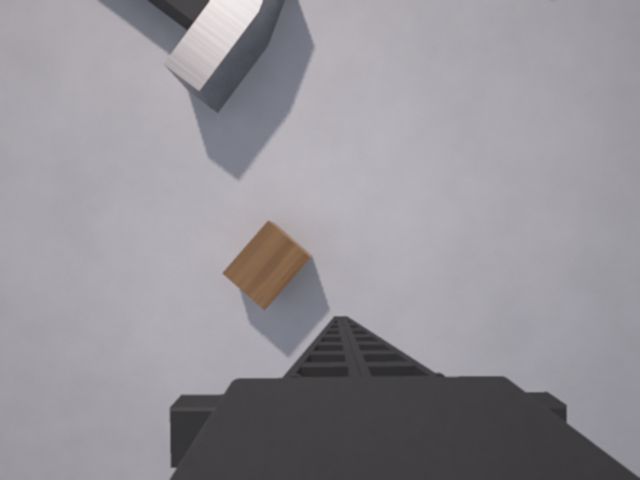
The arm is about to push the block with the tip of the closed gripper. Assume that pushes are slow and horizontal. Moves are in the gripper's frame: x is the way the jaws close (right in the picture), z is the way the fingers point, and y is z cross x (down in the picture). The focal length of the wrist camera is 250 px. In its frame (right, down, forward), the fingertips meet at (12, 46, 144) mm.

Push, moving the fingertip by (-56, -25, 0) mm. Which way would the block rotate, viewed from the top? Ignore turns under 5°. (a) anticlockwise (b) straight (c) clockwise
c

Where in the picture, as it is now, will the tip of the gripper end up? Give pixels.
(242, 277)

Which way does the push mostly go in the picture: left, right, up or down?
left

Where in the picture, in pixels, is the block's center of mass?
(269, 263)

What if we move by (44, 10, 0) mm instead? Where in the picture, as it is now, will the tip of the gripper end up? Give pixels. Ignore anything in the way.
(416, 337)

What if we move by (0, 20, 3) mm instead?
(340, 353)
